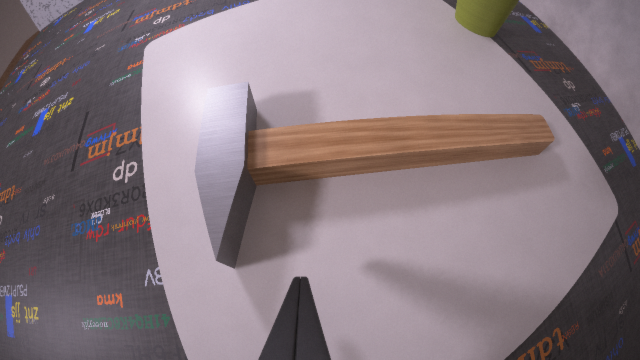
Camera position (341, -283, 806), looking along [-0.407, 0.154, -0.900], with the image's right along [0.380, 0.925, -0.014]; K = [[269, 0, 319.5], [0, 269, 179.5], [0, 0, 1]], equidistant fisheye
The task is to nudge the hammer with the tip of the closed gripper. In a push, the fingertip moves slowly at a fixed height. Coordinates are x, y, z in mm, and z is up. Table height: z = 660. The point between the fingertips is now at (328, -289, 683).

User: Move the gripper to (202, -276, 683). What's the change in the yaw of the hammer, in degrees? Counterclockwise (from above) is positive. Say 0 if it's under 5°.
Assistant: 0
